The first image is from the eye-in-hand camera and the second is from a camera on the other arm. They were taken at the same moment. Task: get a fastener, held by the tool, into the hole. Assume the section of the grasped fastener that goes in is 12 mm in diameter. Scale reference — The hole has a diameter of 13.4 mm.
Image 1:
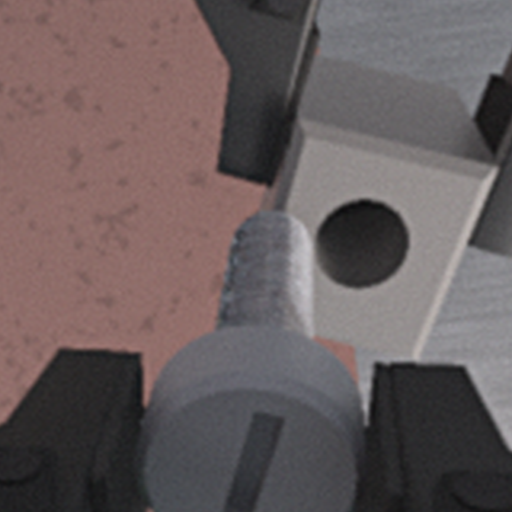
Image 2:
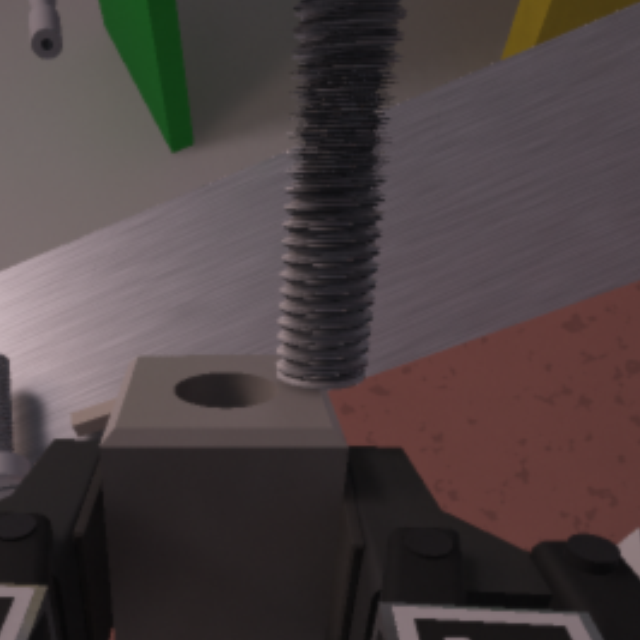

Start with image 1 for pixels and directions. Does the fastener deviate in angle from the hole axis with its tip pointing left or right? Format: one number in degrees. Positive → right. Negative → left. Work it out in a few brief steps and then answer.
Tip at (270, 248)
50 mm back along its center line: (252, 441)
If it were straight, that would be at (252, 431)
The difference has a component of 0.2 px left
At about 9.83 px/mm, that's 0.2 / 9.83 = 0.0 mm
Its tail end leans asin(0.0 / 50) = 0° that way
Answer: 0
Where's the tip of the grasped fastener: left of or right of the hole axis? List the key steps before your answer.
Tip at (270, 248), hole at (361, 245)
Gap along the axis ≈ 0.4 mm
Pushed straight in, it lands at (270, 247)
Its miss has a component of 90.5 px left
Scale that way ≈ 7.03 px/mm
Offset = 90.5 / 7.03 = 12.9 mm
Answer: left
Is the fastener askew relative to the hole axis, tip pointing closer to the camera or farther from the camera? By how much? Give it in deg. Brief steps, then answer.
Tip at (270, 248)
50 mm back along its center line: (252, 441)
If it were straight, that would be at (252, 431)
The difference has a component of 9.9 px farther from the camera
At about 8.3 px/mm, that's 9.9 / 8.3 = 1.2 mm
Its tail end leans asin(1.2 / 50) = 1° that way, so its tip points closer to the camera
Answer: closer, 1°
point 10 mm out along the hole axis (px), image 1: (364, 272)
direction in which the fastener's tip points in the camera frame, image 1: [0.13, -0.59, 0.79]
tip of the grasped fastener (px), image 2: (320, 376)
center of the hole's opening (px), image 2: (225, 389)
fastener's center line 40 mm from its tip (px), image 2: (350, 4)
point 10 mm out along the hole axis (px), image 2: (227, 311)
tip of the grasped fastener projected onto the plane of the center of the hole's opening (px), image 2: (319, 379)
